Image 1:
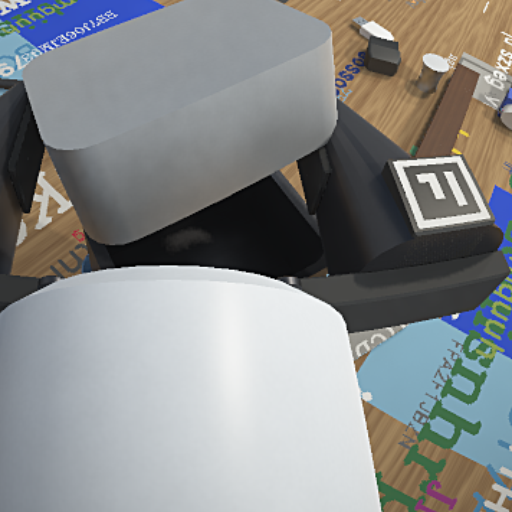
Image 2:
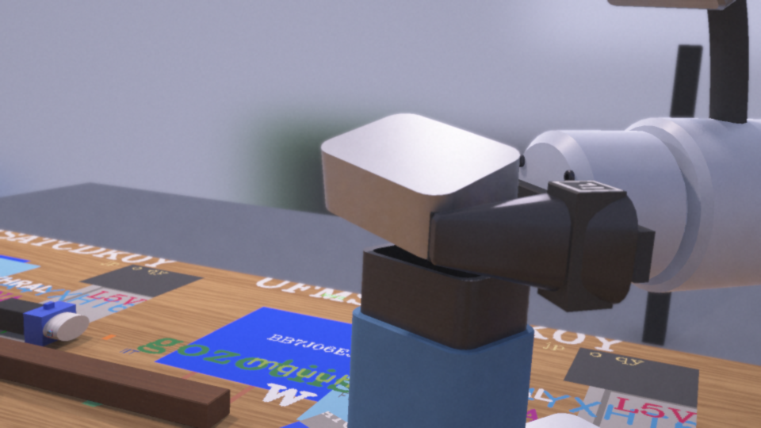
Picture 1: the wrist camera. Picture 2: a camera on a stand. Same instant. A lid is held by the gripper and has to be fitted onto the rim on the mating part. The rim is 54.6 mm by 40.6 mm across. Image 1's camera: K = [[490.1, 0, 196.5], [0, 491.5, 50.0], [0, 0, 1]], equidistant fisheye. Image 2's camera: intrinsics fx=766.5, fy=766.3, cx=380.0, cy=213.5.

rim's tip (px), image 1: (211, 237)
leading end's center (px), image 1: (188, 138)
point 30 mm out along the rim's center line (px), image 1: (225, 156)
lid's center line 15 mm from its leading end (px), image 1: (174, 83)
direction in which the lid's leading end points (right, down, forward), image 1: [0.20, 0.88, 0.44]
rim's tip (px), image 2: (446, 256)
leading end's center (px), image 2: (419, 210)
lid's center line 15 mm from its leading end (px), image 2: (418, 171)
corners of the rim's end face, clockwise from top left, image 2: (356, 249), (427, 236), (539, 264), (469, 283)
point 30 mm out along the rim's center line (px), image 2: (451, 177)
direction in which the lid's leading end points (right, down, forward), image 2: [0.04, 0.88, 0.48]
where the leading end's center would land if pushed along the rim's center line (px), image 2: (415, 262)
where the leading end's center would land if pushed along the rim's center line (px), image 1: (183, 189)
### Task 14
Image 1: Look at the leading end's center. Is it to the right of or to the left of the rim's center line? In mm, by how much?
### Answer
8.3 mm left
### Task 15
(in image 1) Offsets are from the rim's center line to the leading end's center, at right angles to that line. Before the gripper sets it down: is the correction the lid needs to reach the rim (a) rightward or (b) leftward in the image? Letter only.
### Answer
a
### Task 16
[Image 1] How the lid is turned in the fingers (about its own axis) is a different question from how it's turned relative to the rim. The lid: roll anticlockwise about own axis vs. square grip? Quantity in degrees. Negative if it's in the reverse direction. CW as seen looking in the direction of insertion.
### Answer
+23
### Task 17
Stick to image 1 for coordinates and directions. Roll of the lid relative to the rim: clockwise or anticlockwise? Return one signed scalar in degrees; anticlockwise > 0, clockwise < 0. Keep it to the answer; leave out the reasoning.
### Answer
-1
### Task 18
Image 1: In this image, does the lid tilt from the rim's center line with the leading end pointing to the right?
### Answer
yes
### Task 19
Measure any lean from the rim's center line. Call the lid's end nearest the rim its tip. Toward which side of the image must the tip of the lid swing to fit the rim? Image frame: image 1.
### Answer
Left
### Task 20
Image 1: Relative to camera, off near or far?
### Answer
Far
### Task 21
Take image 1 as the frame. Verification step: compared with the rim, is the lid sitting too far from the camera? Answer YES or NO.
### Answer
YES
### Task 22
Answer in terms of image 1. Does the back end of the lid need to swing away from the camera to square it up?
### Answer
No
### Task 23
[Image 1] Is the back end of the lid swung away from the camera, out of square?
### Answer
Yes
